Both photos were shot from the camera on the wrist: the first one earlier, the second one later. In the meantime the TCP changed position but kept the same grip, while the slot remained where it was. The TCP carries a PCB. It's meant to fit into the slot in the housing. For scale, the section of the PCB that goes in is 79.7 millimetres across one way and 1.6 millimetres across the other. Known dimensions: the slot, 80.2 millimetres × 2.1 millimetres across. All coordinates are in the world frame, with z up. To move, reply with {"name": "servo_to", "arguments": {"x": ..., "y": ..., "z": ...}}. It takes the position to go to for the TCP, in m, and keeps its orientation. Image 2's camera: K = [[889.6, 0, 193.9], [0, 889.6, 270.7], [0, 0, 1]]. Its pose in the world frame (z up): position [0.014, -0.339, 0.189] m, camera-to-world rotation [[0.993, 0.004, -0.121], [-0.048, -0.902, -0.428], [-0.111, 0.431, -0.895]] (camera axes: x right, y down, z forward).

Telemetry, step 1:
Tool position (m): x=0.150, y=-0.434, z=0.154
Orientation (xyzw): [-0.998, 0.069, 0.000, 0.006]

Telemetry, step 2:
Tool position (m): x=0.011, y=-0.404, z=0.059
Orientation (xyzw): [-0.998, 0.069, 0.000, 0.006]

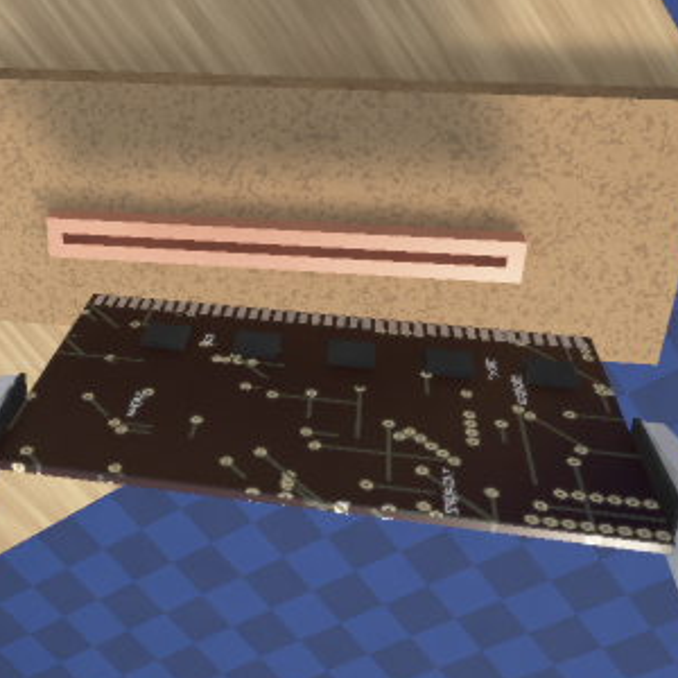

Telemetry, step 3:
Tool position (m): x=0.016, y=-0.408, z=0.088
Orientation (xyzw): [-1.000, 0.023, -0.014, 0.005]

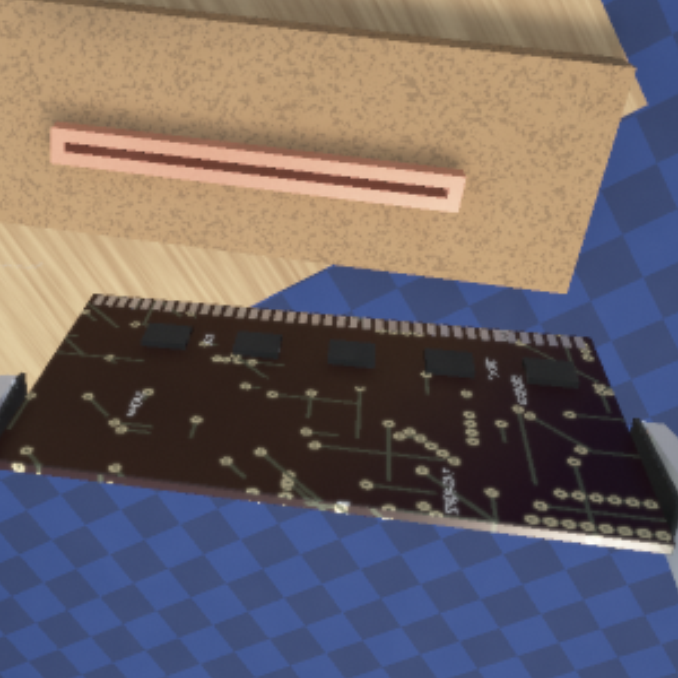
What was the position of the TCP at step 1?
x=0.150, y=-0.434, z=0.154
